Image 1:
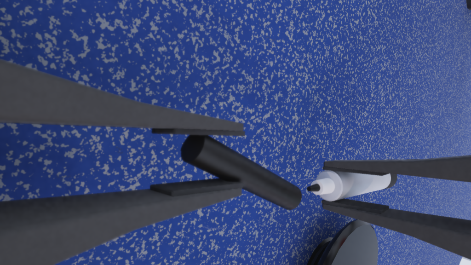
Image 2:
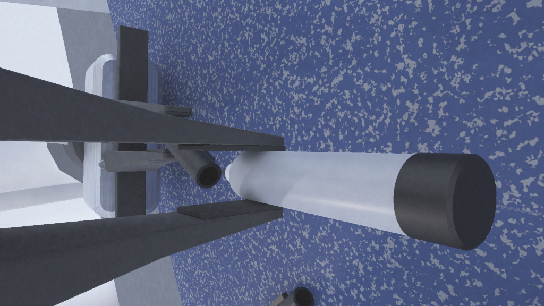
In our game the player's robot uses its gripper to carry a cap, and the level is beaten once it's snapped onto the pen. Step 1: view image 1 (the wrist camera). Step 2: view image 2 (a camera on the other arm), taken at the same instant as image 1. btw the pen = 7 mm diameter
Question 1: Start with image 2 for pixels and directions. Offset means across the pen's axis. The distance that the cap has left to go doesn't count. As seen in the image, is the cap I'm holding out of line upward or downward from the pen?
downward

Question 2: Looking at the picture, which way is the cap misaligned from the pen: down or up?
Down

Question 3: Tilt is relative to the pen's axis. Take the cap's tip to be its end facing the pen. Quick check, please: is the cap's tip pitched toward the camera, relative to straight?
No

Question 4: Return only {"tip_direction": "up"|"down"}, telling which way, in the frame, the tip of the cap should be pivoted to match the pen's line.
{"tip_direction": "up"}
